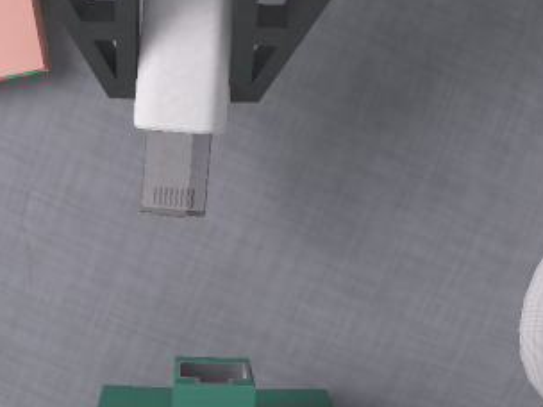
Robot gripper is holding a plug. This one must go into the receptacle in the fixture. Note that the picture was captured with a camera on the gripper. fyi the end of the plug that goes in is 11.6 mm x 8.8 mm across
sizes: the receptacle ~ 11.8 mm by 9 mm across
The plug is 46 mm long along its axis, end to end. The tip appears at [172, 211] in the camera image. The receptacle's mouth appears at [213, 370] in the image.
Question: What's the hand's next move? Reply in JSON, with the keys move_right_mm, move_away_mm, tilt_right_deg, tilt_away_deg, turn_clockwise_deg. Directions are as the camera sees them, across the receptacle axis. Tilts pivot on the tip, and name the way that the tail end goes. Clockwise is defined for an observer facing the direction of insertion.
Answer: {"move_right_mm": 8.6, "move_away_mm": -5.2, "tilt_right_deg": -2, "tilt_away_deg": -1, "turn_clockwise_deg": 0}

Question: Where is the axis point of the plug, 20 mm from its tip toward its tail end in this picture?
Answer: [181, 102]

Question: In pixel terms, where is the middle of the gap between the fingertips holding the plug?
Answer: [183, 89]

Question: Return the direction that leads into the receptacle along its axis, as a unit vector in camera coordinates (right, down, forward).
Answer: [-0.03, 1.00, -0.01]

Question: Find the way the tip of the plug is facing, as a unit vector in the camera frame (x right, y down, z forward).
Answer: [-0.08, 1.00, -0.03]

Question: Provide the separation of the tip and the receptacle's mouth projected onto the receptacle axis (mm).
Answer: 29

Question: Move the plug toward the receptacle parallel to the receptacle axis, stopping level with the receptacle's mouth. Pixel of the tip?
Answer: [167, 358]

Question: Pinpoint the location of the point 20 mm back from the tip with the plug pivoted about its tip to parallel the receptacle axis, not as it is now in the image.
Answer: [176, 102]

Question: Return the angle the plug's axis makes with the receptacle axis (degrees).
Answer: 3

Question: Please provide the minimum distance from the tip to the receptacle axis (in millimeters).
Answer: 10
